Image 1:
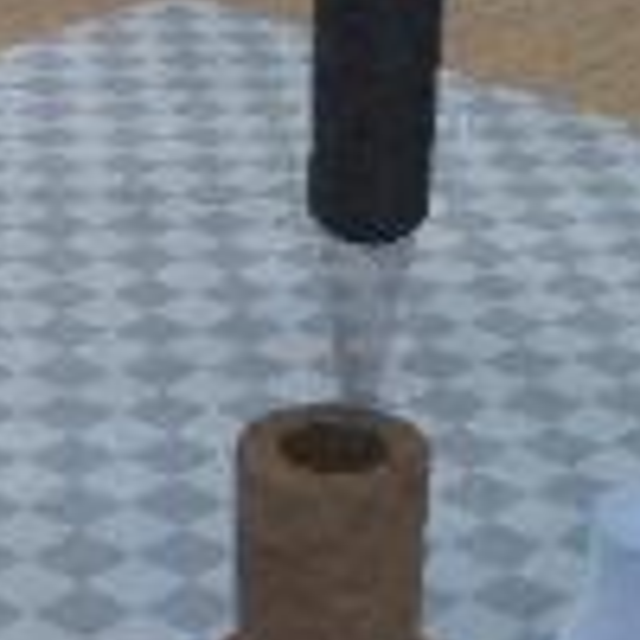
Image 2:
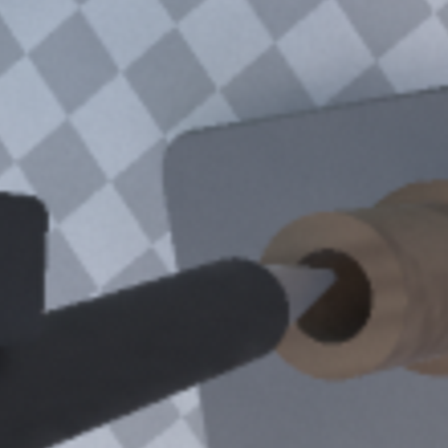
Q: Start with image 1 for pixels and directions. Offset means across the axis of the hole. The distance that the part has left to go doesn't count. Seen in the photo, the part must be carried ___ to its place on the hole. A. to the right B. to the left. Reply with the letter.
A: B
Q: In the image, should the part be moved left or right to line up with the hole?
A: Left
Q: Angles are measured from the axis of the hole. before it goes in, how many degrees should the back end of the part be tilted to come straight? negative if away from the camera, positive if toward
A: -11°
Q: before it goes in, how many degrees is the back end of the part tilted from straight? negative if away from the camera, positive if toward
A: +11°
